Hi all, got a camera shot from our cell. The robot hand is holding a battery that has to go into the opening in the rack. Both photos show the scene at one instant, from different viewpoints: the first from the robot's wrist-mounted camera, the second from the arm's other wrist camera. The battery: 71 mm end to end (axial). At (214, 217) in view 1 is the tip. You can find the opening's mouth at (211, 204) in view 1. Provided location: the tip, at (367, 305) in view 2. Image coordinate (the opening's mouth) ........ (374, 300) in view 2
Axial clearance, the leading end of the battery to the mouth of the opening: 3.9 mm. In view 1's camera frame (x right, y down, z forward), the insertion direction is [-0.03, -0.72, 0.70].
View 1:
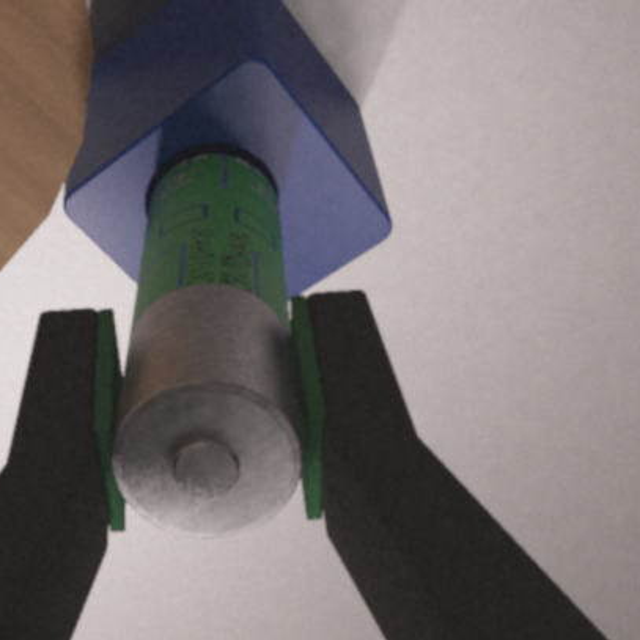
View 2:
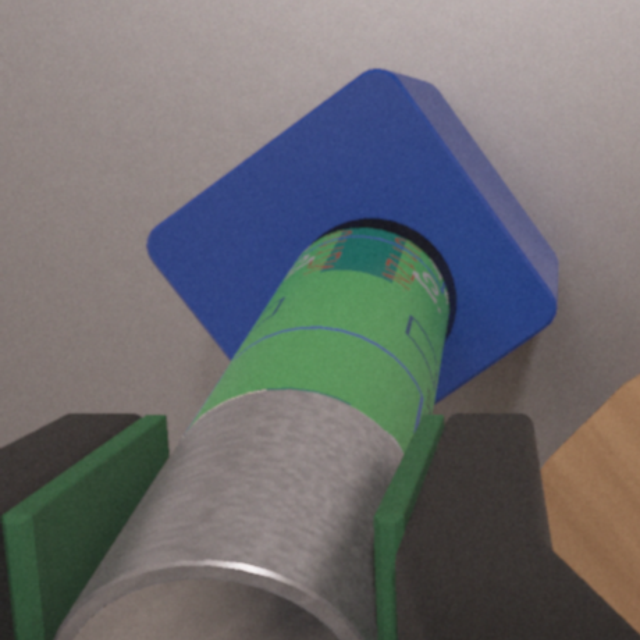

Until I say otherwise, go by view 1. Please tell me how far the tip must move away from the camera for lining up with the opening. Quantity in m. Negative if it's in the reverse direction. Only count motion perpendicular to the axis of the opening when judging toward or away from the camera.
-0.0001

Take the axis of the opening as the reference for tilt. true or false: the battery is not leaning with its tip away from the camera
false

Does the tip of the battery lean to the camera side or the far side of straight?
It leans to the far side, by 11°.

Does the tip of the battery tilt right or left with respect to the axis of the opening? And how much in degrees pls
right, 3 degrees
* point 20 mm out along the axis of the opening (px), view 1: (217, 276)
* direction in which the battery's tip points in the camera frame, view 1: [0.03, -0.58, 0.81]
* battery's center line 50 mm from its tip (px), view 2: (283, 524)
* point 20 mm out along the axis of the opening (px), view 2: (340, 332)
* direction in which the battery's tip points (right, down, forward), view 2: [-0.05, -0.35, 0.93]
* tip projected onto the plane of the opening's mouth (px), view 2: (372, 300)
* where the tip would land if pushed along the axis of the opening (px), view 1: (212, 204)
